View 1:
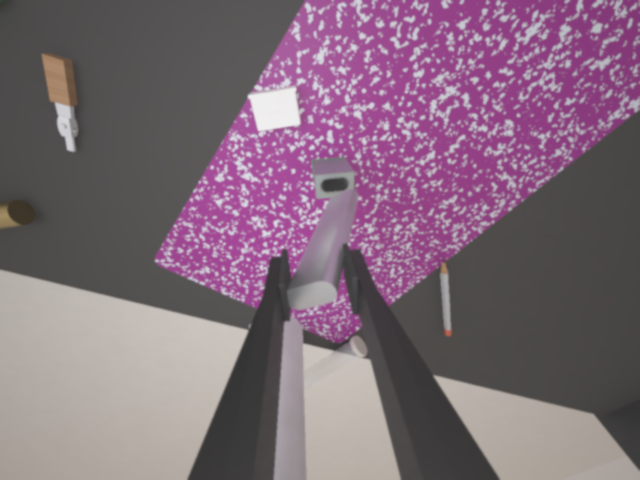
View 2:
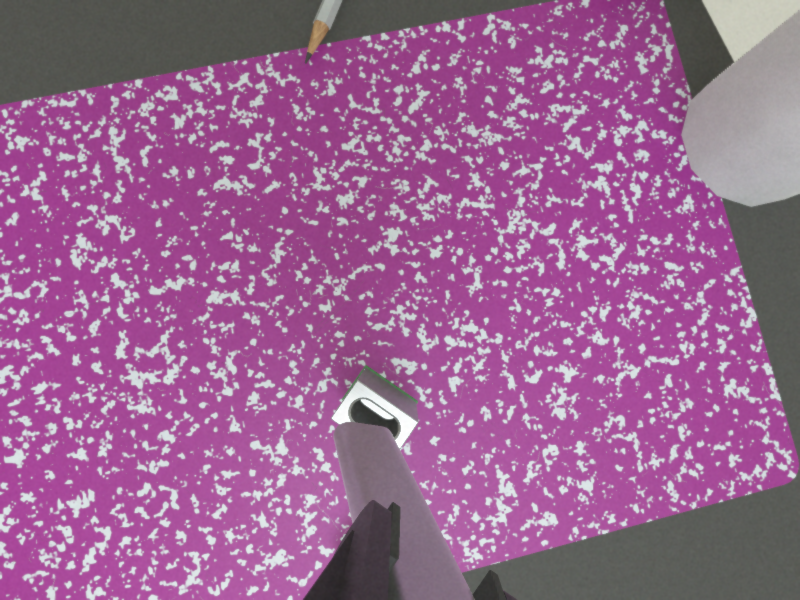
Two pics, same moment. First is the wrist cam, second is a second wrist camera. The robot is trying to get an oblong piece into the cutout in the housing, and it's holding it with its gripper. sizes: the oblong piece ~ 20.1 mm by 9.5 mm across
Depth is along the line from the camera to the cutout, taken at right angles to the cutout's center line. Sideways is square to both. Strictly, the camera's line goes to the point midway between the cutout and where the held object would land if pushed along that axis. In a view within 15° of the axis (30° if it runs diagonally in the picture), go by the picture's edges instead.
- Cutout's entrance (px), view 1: (335, 185)
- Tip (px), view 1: (343, 199)
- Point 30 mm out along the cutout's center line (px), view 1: (340, 199)
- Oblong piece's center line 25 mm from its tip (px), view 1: (338, 215)
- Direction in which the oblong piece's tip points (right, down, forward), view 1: [0.20, -0.48, 0.86]
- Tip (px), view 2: (363, 437)
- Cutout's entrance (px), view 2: (374, 420)
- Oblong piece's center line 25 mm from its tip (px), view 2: (375, 470)
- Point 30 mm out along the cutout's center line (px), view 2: (369, 438)
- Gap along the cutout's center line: 31.8 mm
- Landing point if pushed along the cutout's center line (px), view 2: (369, 418)
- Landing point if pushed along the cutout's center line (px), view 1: (337, 184)
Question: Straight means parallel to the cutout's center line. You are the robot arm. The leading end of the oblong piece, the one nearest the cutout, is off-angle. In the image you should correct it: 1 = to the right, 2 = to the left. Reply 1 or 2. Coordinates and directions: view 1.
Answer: 2
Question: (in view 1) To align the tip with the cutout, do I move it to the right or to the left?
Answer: Left
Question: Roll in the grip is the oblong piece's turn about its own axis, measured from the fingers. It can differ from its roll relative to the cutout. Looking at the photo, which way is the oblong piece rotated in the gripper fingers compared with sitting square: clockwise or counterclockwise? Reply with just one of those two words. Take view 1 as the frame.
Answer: counterclockwise
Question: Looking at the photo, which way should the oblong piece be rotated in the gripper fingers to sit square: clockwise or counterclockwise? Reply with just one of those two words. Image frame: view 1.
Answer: clockwise
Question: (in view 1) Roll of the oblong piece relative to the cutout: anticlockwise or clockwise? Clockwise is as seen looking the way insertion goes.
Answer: Anticlockwise
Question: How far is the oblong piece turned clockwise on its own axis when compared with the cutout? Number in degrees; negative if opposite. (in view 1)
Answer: -23
